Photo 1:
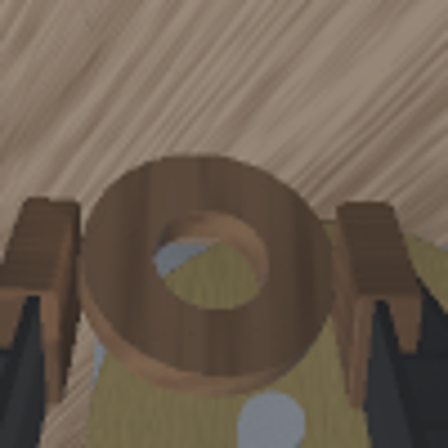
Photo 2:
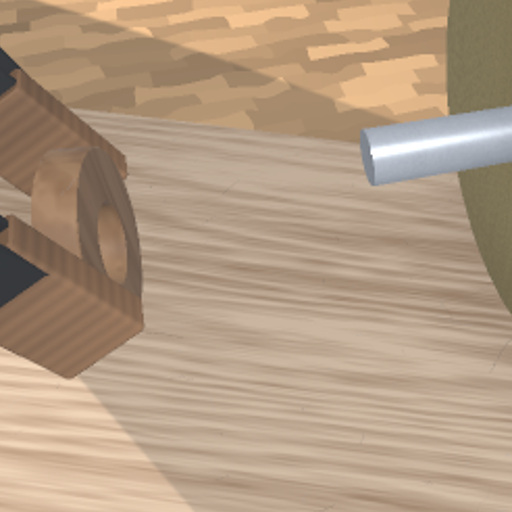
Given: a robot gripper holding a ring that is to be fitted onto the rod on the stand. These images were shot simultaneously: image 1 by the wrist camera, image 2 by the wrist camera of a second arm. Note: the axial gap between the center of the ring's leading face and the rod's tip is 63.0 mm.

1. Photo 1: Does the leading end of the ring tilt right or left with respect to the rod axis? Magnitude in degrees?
left, 10°
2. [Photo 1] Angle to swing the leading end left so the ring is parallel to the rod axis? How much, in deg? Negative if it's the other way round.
-10
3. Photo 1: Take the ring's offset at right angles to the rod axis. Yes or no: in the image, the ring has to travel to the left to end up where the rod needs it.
No
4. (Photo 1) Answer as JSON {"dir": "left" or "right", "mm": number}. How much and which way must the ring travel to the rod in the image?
{"dir": "right", "mm": 15}
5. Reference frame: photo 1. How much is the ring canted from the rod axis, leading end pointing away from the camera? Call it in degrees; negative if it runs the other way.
-2
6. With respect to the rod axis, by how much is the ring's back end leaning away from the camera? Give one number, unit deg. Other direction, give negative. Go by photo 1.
2
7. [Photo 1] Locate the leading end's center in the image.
[202, 283]
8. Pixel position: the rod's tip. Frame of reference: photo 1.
[272, 422]
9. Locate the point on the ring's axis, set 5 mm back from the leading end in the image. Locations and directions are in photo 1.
[208, 268]
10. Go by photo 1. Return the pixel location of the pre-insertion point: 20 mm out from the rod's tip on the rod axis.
[277, 386]
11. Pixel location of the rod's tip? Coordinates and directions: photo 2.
[367, 158]
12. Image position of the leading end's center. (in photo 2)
[113, 244]
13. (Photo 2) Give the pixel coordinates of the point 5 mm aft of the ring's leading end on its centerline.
[89, 245]
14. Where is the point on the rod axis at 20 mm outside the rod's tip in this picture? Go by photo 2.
[290, 171]
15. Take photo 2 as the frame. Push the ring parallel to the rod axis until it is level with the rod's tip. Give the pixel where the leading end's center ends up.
[383, 194]
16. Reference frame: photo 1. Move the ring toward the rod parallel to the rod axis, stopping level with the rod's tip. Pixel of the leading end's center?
[202, 420]
